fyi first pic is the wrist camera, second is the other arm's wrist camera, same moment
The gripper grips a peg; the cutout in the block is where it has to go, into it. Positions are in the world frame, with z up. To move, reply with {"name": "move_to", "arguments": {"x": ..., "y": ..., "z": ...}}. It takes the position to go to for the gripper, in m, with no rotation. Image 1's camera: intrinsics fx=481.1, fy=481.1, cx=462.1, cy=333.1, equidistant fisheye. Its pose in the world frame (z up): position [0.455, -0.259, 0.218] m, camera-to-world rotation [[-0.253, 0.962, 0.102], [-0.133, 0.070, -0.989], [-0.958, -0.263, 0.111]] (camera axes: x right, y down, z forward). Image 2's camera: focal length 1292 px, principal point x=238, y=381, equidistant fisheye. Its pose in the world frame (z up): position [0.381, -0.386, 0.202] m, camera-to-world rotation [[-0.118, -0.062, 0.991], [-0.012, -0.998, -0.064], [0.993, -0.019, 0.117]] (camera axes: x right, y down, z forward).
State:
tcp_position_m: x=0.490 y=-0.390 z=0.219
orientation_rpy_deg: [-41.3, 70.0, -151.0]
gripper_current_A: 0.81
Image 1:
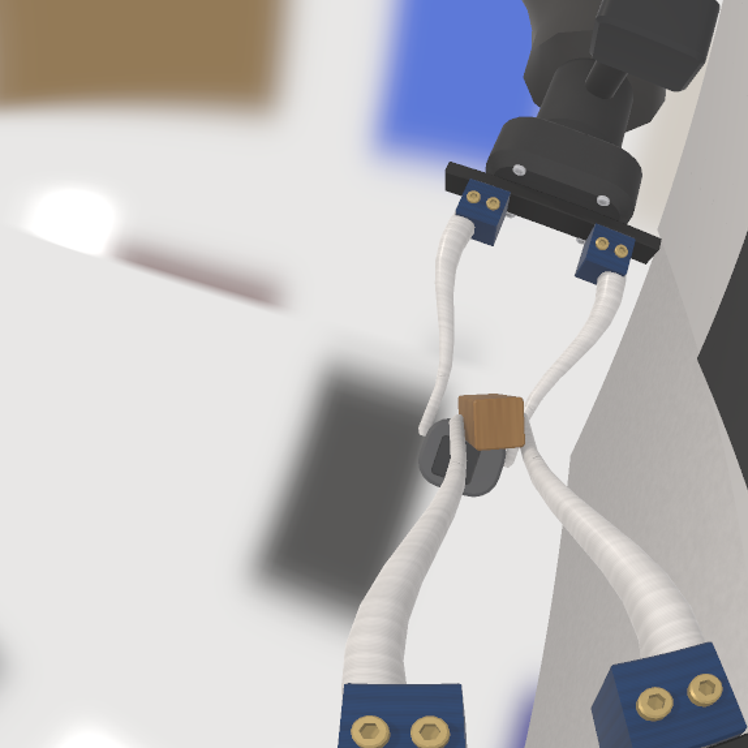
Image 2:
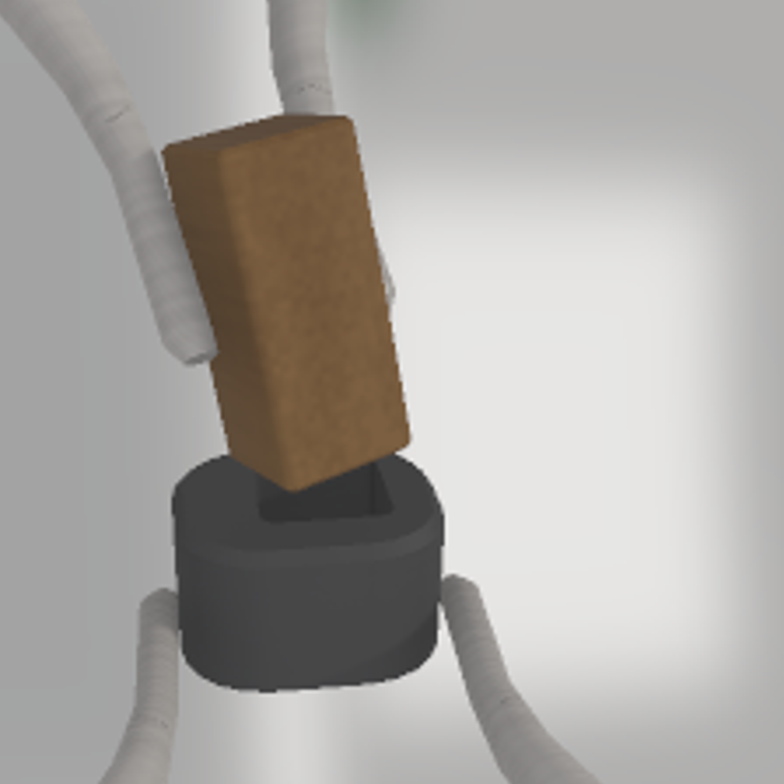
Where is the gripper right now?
x=0.490 y=-0.390 z=0.219
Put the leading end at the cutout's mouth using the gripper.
{"name": "move_to", "arguments": {"x": 0.508, "y": -0.396, "z": 0.222}}
